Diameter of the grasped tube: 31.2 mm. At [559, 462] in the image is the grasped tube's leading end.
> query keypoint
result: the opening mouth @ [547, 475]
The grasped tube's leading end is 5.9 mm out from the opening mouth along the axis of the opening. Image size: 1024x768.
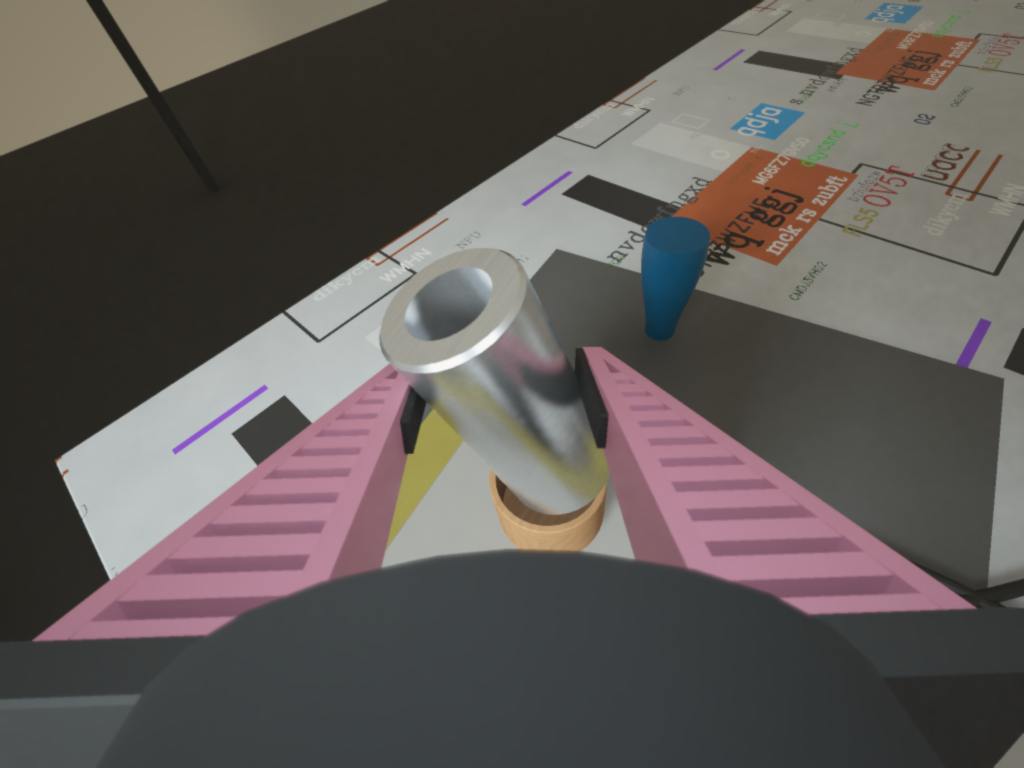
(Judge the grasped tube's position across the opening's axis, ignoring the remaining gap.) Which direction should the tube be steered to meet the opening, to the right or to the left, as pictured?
It should be steered to the left.

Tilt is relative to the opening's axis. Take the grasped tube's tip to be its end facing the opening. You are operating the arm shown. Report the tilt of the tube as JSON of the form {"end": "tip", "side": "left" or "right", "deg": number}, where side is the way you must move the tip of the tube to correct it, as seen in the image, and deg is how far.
{"end": "tip", "side": "left", "deg": 16}

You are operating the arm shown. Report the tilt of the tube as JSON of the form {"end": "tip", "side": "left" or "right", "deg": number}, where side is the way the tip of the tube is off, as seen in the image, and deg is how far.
{"end": "tip", "side": "right", "deg": 16}

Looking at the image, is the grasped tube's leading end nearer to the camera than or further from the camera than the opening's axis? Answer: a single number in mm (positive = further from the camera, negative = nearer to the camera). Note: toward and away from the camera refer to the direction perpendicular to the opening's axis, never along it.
0.7

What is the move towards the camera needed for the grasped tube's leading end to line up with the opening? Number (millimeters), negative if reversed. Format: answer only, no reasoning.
0.7
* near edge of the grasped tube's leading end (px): [564, 513]
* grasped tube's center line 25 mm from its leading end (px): [528, 419]
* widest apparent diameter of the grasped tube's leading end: 107 px
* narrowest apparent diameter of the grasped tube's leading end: 92 px
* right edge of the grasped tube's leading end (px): [611, 451]
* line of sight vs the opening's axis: 27 deg
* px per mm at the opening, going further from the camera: 3.0
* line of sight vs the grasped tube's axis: 32 deg
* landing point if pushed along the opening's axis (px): [559, 472]
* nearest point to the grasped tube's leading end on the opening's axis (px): [546, 465]
